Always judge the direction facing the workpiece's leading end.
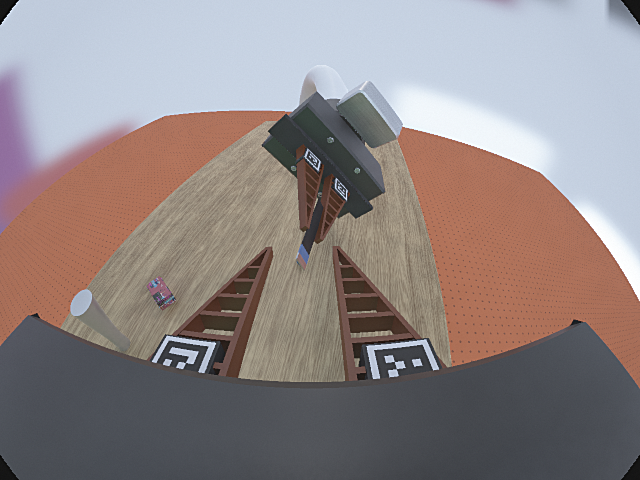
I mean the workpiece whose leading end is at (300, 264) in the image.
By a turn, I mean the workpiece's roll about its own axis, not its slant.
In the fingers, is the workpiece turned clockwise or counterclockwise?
Clockwise

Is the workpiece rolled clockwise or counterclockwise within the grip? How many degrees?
20 deg clockwise
